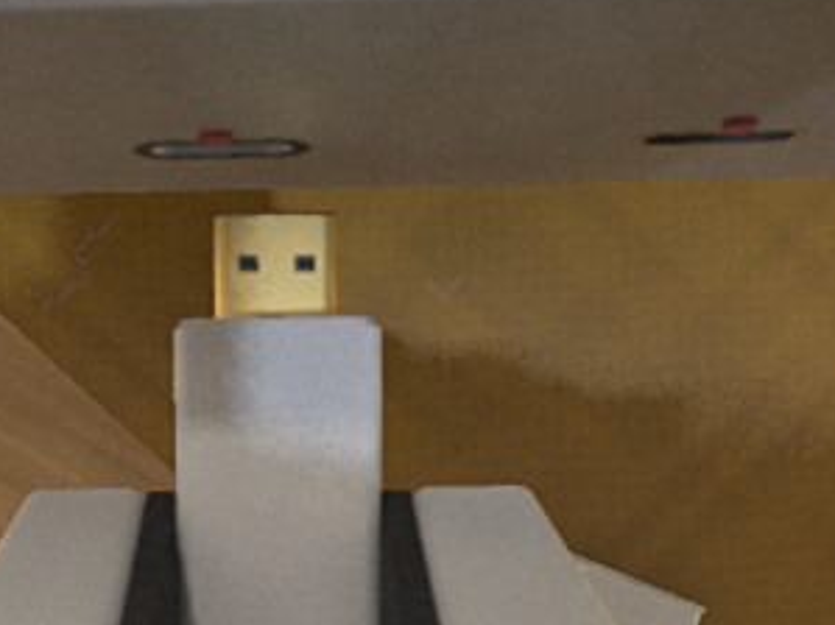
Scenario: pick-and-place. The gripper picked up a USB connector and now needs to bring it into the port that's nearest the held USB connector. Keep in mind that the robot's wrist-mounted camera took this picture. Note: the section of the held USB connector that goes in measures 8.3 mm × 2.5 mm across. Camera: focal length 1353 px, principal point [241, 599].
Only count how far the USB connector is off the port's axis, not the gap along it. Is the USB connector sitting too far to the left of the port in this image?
No
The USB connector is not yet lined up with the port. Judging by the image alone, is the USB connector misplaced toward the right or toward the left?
Toward the right
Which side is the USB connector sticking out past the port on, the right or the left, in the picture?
right
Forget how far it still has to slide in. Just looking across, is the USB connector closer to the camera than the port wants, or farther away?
farther away
